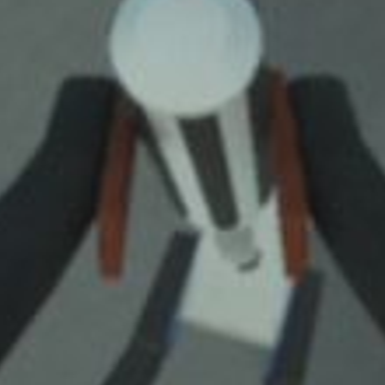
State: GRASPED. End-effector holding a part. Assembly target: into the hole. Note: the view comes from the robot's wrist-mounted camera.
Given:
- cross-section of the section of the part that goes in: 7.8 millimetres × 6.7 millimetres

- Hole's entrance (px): (245, 256)
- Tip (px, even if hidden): (238, 250)
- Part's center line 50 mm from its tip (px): (227, 205)
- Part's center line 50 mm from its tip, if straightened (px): (247, 204)
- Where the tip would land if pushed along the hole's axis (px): (235, 266)
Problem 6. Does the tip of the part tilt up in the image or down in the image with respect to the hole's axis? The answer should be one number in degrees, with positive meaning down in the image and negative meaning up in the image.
0
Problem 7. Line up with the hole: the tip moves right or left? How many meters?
Right, 0.002 m
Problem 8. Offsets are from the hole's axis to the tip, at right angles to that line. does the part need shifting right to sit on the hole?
yes
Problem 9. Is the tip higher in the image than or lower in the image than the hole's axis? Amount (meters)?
Lower, 0.002 m
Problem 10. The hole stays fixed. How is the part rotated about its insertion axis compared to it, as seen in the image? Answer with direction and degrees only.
counterclockwise 17 degrees
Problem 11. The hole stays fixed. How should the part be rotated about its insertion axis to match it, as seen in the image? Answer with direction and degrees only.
clockwise 17 degrees
